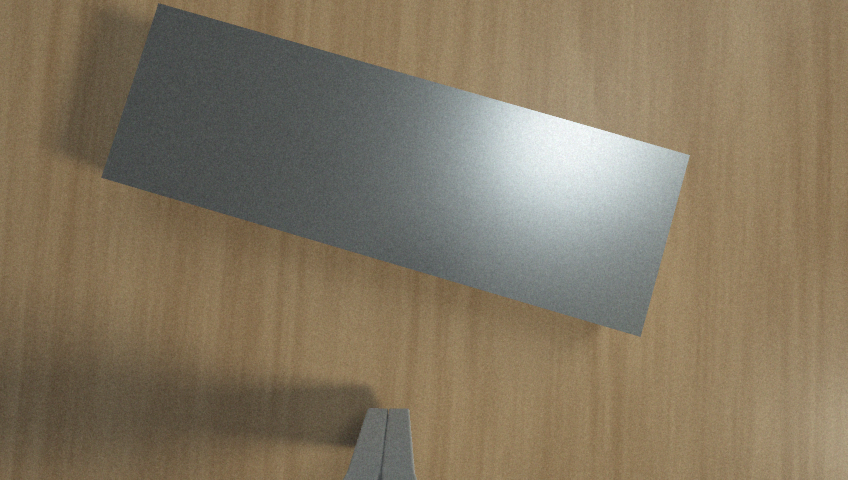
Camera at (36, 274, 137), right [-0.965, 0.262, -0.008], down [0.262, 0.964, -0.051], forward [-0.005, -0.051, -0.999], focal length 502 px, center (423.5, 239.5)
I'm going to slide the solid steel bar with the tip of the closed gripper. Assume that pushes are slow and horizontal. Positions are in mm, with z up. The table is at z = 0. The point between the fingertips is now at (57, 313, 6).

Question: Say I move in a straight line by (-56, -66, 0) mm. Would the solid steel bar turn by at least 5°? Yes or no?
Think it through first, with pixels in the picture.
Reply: The push goes from (388, 432) to (526, 131).
In the picture, it goes mostly up.
The center of mass is at (397, 175). Projected to the push's height, it's at (398, 179).
The push's line passes right of the center of mass.
Pushing up, right of the center of mass, turns it counterclockwise.
Answer: Yes
